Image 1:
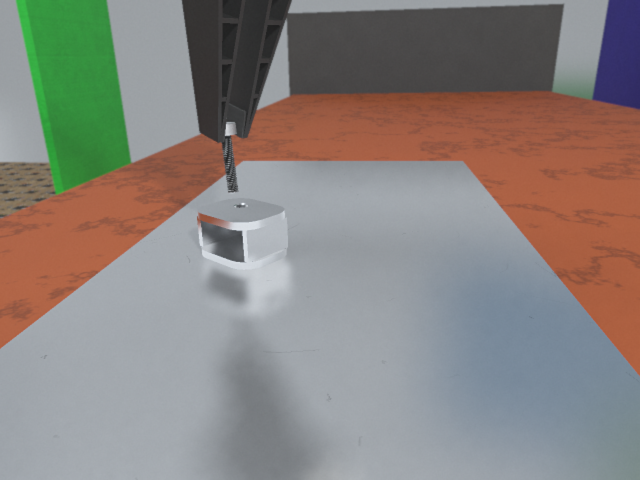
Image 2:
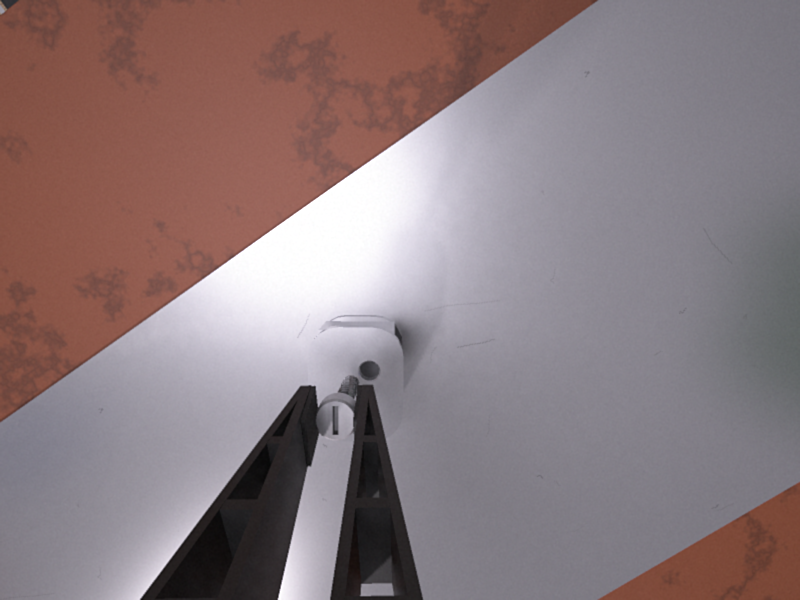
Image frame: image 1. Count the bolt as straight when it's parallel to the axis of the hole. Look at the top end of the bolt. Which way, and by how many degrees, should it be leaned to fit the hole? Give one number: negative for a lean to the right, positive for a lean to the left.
-3°

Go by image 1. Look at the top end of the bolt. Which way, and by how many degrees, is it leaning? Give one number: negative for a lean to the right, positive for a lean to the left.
+3°

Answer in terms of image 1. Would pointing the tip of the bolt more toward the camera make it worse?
Yes

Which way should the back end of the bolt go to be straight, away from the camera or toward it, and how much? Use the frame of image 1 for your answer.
Toward the camera, 3 degrees.

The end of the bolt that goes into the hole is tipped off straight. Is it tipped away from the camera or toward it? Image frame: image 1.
toward

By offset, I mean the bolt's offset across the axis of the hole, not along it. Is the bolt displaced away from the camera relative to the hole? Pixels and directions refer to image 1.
No

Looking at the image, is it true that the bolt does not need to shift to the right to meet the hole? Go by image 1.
No

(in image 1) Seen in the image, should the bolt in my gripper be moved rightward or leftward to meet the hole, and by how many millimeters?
Rightward, 4 mm
